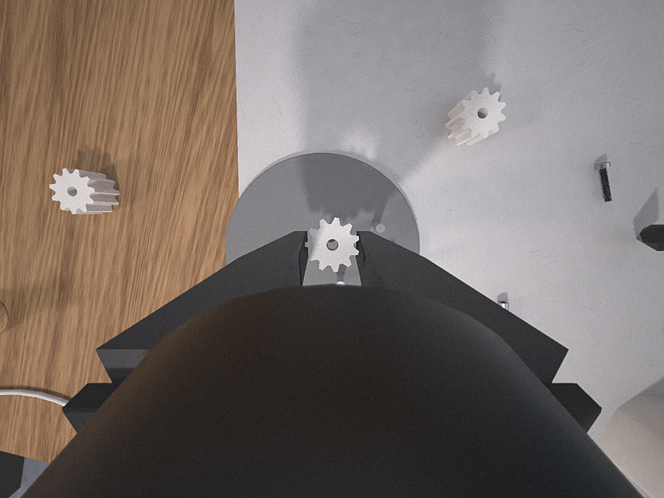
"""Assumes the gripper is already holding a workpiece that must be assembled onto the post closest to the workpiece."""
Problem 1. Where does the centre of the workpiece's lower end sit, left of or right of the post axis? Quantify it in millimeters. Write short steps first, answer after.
Leading end at (332, 243), post at (331, 238)
Gap along the axis ≈ 5.7 mm
Pushed straight on, it lands at (332, 242)
Its miss has a component of 1.4 px right
Scale that way ≈ 1.52 px/mm
Offset = 1.4 / 1.52 = 0.9 mm
=> 0.9 mm right

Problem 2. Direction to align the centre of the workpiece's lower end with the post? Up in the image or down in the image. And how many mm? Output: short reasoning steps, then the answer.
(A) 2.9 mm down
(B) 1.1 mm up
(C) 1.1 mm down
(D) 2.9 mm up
Leading end at (332, 243), post at (331, 238)
Gap along the axis ≈ 5.7 mm
Pushed straight on, it lands at (332, 242)
Its miss has a component of 4.4 px down in the image
Scale that way ≈ 1.51 px/mm
Offset = 4.4 / 1.51 = 2.9 mm
=> D

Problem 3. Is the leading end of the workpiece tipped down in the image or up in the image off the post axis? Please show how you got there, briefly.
Leading end at (332, 243)
10 mm back along its center line: (332, 244)
If it were straight, that would be at (332, 245)
The difference has a component of 1.5 px up in the image
At about 1.67 px/mm, that's 1.5 / 1.67 = 0.9 mm
Its rear end leans asin(0.9 / 10) = 5° that way, so its leading end points down in the image
=> down

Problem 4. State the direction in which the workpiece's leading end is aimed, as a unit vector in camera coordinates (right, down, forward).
[0.00, -0.06, 1.00]

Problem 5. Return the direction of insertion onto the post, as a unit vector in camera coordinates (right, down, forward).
[0.00, -0.15, 0.99]

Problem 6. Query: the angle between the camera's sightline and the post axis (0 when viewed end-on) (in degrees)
6

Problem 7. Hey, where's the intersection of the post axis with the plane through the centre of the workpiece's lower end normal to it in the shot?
(330, 239)
